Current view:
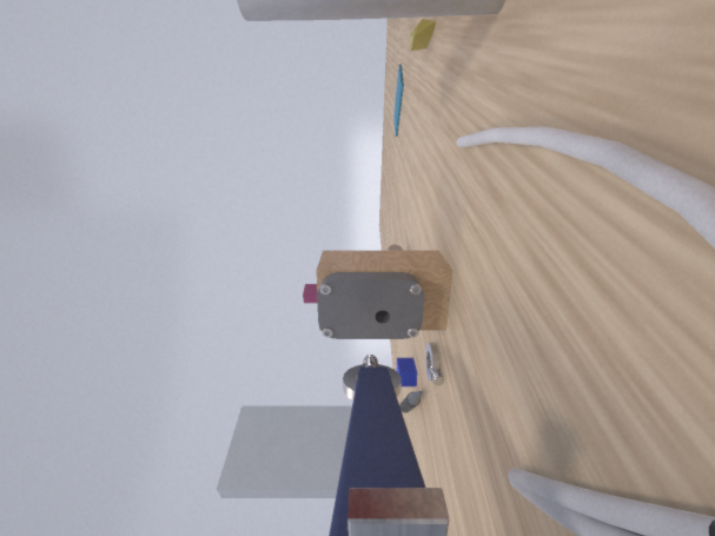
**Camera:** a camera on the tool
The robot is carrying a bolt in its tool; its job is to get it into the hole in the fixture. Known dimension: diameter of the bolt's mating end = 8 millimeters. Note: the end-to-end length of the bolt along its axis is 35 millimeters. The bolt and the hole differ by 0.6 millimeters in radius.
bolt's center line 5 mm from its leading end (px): (370, 365)
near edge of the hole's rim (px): (381, 310)
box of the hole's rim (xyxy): [375, 310, 390, 323]
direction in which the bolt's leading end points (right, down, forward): [0.00, -0.19, 0.98]
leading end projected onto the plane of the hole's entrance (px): (368, 330)
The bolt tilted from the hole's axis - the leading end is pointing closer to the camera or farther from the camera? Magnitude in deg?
Can't tell exactly from this view: somewhere between 13 degrees closer and 20 degrees farther. A closer look or another angle would help.
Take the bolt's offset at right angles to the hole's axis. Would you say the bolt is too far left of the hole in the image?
Yes
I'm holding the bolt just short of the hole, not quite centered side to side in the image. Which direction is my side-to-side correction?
Rightward.
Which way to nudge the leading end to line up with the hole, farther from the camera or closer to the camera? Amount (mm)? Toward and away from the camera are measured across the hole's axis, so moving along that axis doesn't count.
closer, 8.4 mm
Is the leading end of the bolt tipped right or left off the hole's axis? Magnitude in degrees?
Can't tell exactly from this view: probably between 24 degrees left and 5 degrees right. A closer look or another angle would help.
